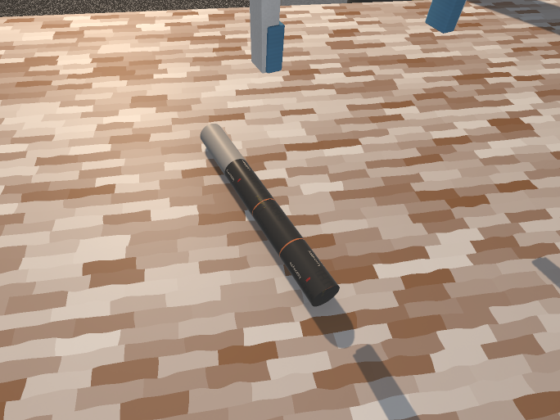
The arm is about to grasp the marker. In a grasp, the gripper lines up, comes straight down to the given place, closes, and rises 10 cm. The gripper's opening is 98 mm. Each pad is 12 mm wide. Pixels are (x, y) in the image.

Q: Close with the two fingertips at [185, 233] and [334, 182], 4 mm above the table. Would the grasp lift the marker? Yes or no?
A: Yes
